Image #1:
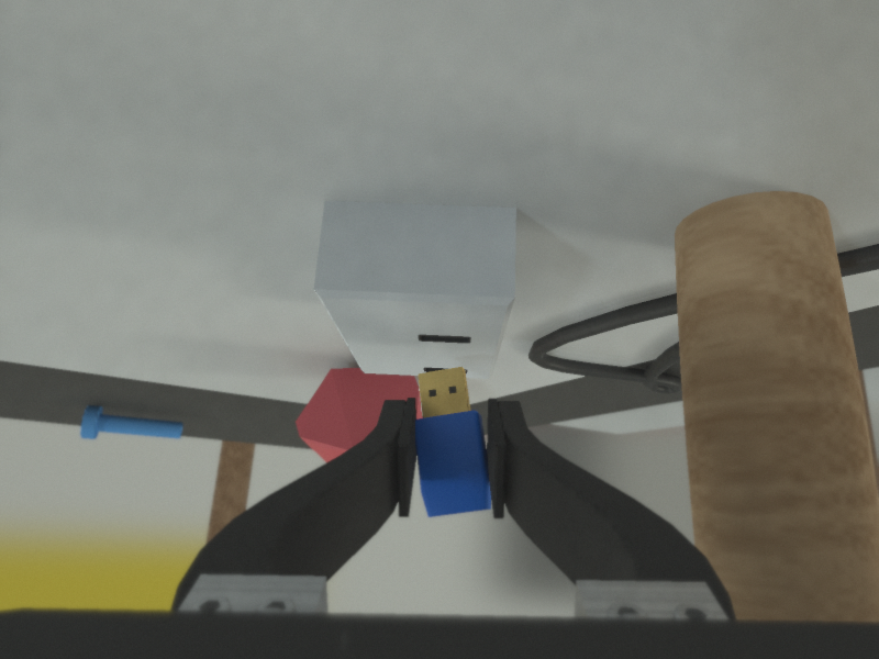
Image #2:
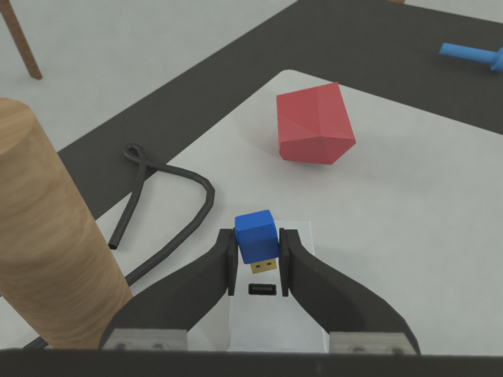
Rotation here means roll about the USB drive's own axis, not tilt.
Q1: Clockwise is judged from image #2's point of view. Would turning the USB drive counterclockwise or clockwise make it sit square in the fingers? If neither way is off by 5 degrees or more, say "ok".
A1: clockwise
